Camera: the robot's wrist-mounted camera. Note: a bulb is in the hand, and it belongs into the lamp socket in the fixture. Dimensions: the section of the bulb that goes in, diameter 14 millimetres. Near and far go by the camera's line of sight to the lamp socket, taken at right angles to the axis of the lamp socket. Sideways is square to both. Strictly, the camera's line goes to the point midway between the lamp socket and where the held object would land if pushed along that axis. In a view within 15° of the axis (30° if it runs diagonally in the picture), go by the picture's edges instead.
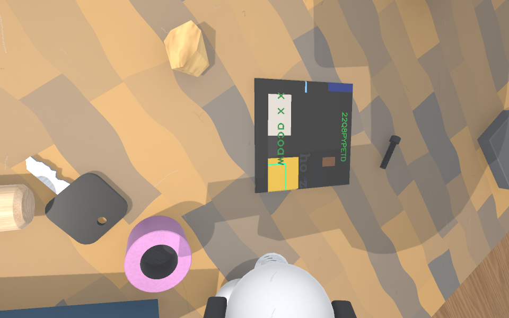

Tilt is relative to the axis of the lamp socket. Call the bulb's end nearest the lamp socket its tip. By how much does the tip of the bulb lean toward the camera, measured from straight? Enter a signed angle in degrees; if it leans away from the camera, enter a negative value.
-12°

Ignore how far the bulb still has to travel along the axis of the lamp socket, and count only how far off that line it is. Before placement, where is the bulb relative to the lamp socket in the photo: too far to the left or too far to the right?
It's too far to the right.

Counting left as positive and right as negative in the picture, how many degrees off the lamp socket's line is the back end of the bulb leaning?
18°

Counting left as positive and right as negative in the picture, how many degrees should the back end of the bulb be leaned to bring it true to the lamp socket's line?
-18°
